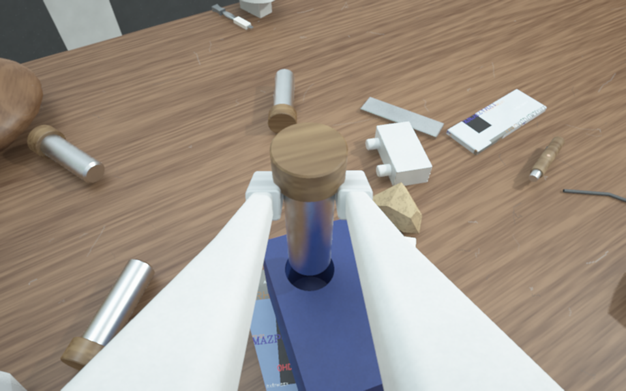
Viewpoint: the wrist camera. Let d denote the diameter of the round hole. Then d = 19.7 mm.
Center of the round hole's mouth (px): [309, 268]
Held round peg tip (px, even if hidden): [309, 258]
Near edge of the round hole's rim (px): [309, 291]
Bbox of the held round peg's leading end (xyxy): [292, 244, 326, 273]
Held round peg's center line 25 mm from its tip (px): [309, 220]
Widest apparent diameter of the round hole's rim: 50 px
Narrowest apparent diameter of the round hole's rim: 43 px
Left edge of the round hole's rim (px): [284, 268]
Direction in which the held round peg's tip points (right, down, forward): [0.00, 0.63, 0.78]
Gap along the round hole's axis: 8 mm
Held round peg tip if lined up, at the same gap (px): [309, 258]
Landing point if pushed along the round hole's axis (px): [309, 268]

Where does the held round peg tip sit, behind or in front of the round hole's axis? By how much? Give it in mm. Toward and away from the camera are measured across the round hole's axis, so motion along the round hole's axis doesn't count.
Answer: 0 mm

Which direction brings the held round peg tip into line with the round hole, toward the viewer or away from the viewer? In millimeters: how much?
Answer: 0 mm

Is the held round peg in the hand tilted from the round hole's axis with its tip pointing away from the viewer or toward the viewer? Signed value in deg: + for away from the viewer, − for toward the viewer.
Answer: 0
